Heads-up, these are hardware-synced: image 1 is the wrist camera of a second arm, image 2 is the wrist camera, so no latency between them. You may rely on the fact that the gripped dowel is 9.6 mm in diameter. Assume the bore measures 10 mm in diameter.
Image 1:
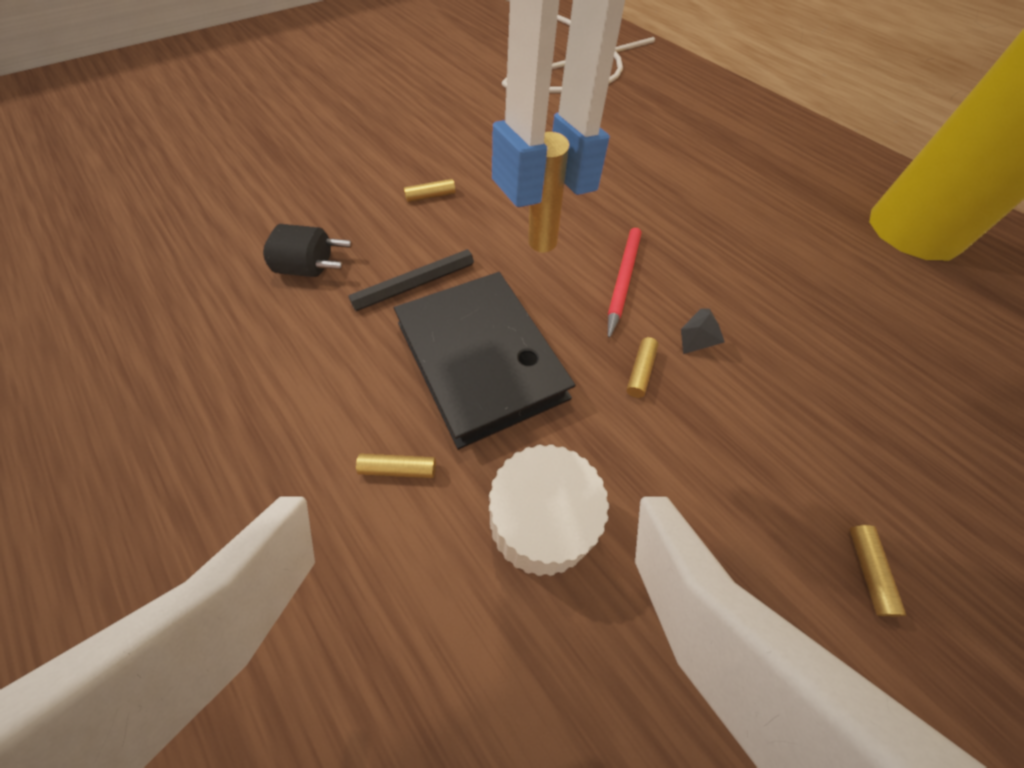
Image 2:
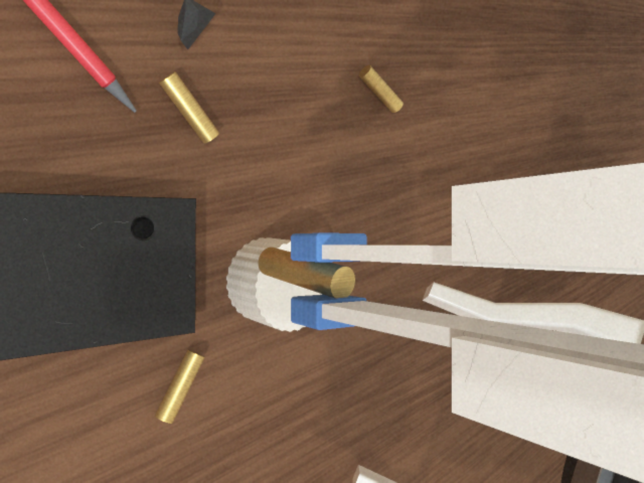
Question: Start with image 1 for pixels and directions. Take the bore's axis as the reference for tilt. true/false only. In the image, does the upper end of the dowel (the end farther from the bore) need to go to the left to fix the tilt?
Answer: false
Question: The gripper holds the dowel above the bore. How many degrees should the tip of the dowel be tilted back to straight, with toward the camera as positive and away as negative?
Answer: +6°
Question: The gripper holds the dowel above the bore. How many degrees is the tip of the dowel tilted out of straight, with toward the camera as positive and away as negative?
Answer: -6°
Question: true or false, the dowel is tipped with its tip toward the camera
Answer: false
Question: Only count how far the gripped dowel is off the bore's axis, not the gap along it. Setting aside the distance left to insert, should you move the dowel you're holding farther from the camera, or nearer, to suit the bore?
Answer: Farther
